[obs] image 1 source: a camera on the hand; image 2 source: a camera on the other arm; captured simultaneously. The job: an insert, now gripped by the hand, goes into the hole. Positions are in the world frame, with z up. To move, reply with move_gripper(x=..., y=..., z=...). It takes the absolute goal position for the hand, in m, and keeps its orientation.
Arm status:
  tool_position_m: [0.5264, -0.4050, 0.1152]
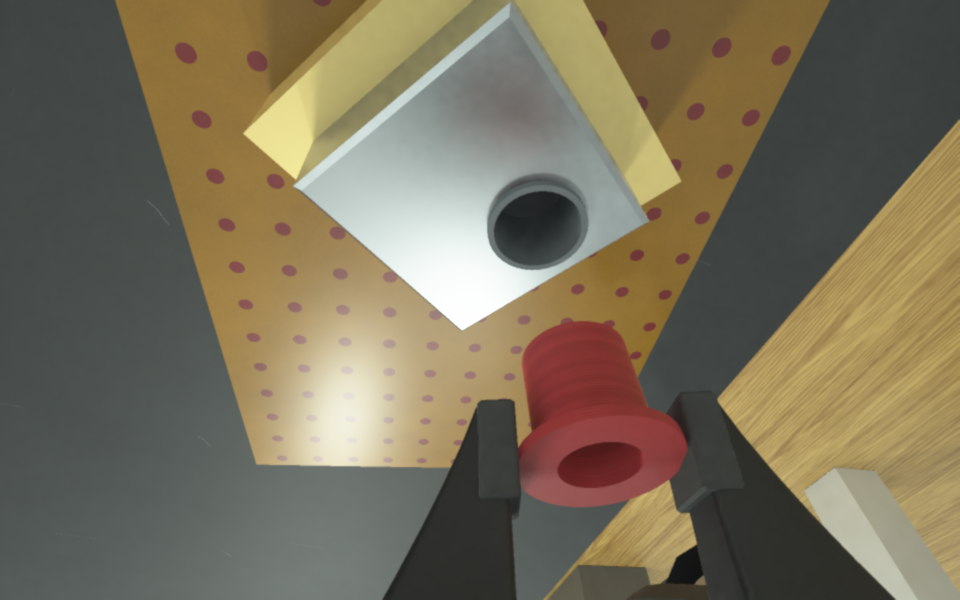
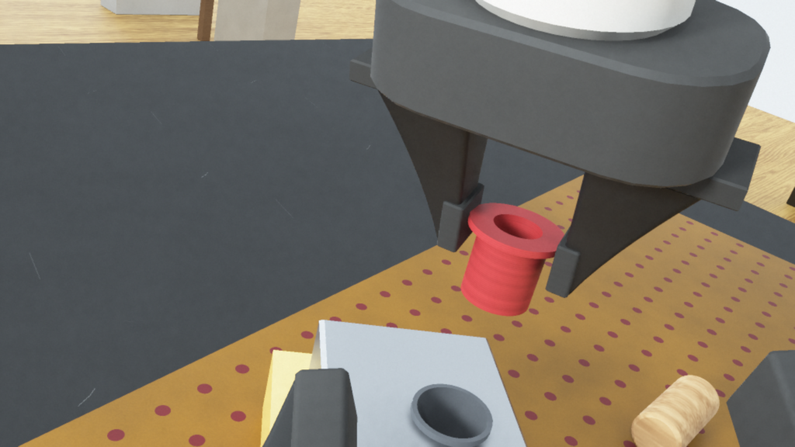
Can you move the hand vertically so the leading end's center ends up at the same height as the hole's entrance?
move_gripper(x=0.5264, y=-0.4050, z=0.0711)
